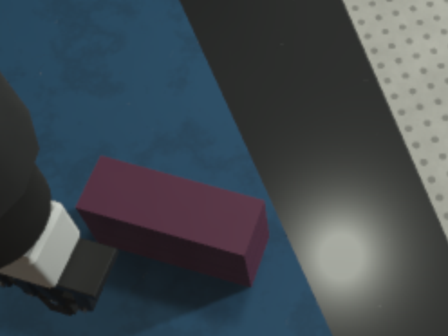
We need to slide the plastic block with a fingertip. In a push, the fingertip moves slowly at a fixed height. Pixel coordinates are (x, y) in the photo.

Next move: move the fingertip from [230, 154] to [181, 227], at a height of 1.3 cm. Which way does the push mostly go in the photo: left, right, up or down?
down

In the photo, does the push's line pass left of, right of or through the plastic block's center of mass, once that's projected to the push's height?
Through it

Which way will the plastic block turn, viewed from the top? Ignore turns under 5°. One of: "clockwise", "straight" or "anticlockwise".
straight
